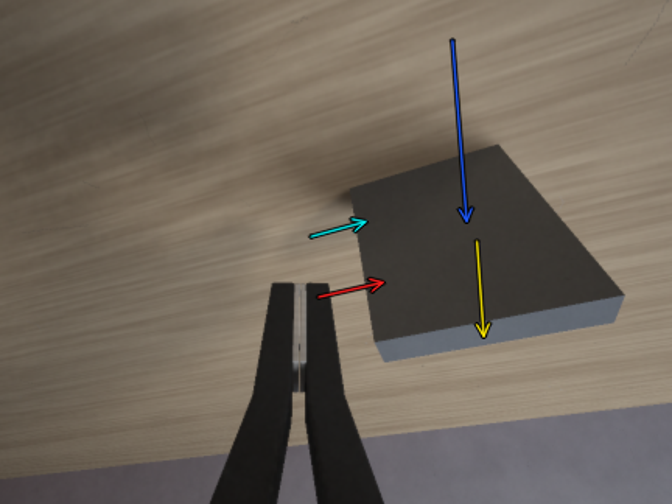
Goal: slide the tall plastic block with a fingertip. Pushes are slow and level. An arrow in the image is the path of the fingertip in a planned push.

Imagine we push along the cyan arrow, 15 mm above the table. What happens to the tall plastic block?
It slides along with almost no turn.

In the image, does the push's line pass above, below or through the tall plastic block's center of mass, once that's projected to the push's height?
Through it

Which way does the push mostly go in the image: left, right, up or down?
right

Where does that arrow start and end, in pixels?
From (311, 236) to (365, 221)
